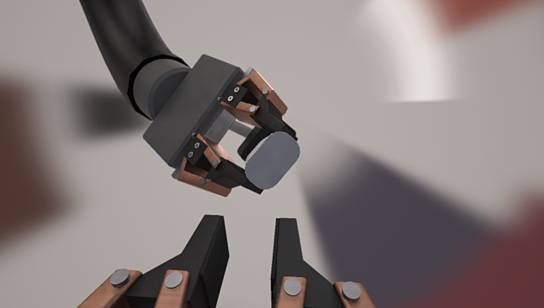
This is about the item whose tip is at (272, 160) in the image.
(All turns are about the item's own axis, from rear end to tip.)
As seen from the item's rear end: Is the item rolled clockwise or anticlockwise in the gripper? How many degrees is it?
anticlockwise, 6.3°

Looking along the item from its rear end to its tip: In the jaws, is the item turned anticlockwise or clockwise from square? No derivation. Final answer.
anticlockwise

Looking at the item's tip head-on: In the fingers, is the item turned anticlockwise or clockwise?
clockwise
